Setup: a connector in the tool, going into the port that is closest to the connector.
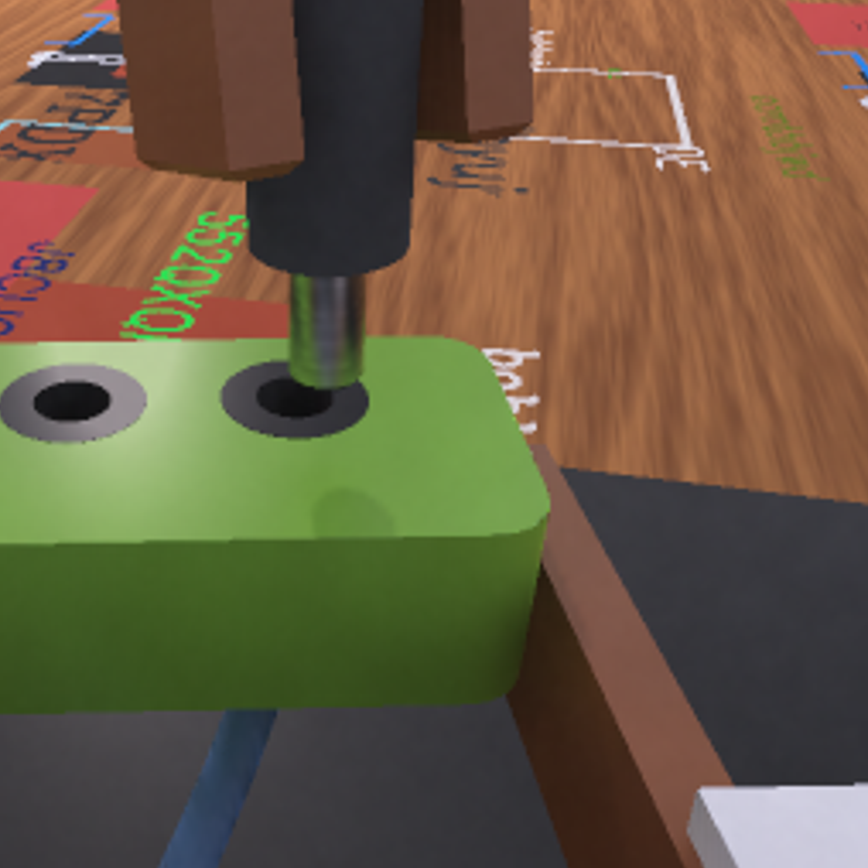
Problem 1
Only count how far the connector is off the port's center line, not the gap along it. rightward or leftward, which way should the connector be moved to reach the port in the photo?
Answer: leftward
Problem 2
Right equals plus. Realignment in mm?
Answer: -2.3 mm
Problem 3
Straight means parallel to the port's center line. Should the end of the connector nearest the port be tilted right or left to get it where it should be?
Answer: left
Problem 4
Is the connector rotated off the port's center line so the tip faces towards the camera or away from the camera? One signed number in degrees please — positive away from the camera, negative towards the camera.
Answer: 0
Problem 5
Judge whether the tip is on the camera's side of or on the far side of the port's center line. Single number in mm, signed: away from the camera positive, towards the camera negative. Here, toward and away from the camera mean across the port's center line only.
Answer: -4.5
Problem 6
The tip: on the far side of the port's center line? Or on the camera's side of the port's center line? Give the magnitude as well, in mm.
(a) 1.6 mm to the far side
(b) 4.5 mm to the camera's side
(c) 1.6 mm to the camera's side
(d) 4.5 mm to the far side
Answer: b
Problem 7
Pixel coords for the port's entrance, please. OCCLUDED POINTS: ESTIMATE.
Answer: [294, 397]
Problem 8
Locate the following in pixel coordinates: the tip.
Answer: [326, 378]
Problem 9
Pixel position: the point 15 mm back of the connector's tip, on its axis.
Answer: [329, 187]
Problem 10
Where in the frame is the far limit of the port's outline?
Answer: [296, 377]
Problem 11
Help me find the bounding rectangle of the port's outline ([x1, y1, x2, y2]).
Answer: [255, 377, 333, 418]
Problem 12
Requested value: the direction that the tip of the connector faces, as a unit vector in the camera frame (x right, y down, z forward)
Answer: [0.05, 0.84, 0.54]
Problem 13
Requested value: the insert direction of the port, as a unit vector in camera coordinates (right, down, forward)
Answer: [0.01, 0.83, 0.55]
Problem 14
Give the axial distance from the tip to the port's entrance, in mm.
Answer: 4.6
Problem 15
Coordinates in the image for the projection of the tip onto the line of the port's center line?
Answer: [296, 347]
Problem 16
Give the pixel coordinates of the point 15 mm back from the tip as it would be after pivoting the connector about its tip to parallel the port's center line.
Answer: [337, 187]
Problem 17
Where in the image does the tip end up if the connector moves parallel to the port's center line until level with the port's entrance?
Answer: [323, 430]
